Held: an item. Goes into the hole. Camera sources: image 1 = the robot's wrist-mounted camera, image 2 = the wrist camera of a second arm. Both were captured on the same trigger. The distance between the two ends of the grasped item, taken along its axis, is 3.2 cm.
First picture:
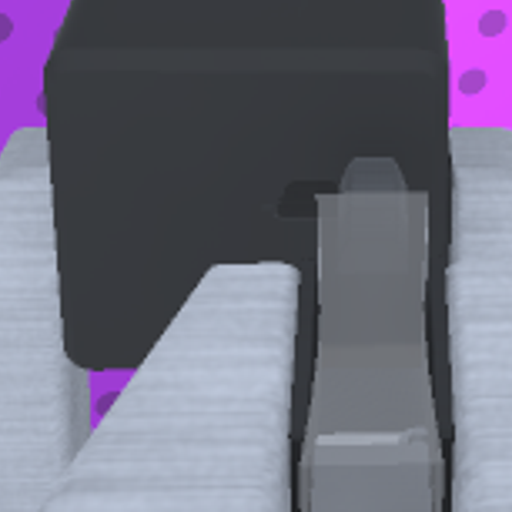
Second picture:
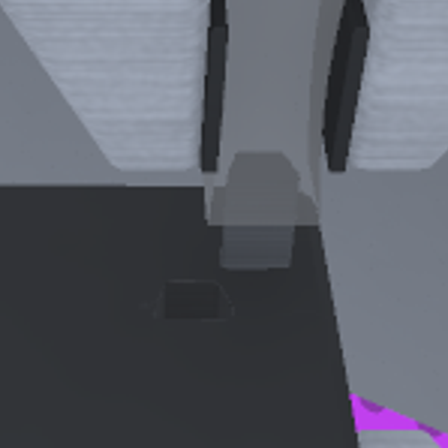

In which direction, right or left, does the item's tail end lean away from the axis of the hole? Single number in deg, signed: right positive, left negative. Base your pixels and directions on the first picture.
0.0
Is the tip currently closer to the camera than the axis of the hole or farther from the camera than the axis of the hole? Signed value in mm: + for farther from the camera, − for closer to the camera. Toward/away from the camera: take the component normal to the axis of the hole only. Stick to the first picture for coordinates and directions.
-3.9
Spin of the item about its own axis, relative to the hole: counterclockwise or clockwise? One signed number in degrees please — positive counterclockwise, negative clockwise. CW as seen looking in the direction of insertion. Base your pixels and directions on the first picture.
0.6
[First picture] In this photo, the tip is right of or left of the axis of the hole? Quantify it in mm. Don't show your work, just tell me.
Right, 5.1 mm
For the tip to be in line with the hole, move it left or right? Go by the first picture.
Left
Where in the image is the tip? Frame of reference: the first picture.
(372, 172)
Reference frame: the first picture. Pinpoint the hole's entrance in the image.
(312, 200)
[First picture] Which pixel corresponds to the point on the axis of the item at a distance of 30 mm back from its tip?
(371, 477)
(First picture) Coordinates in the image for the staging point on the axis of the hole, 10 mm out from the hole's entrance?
(306, 284)
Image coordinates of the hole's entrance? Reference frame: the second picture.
(193, 299)
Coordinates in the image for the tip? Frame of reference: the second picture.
(253, 254)
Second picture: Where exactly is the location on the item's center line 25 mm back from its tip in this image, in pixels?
(275, 13)
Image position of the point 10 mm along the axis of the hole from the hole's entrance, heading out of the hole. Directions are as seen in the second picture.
(197, 211)
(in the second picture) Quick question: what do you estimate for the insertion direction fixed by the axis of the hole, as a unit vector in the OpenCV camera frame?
[-0.01, 0.84, 0.55]
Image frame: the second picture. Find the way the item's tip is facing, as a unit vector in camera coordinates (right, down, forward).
[-0.01, 0.84, 0.55]
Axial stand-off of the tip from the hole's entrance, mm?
1.2 mm
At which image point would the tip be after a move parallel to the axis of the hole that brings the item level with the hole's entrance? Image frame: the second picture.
(252, 264)
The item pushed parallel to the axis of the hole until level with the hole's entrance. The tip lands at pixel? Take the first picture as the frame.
(372, 163)
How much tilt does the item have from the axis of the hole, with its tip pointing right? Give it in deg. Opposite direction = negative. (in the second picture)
0.0
